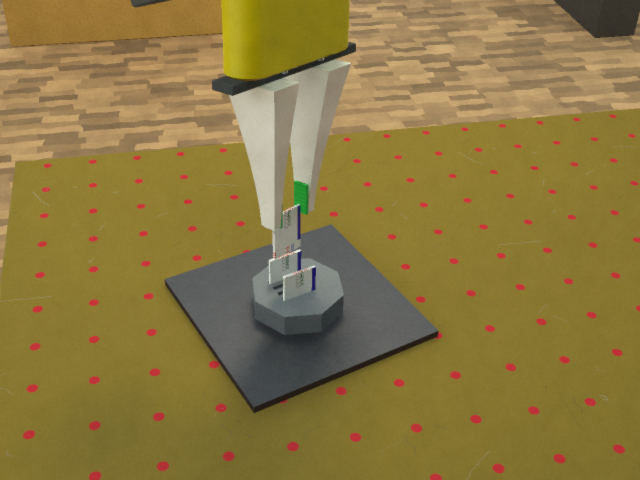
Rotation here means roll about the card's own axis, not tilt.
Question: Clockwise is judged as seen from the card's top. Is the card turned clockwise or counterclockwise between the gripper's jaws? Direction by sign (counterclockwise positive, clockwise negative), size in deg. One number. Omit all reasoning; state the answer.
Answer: -5
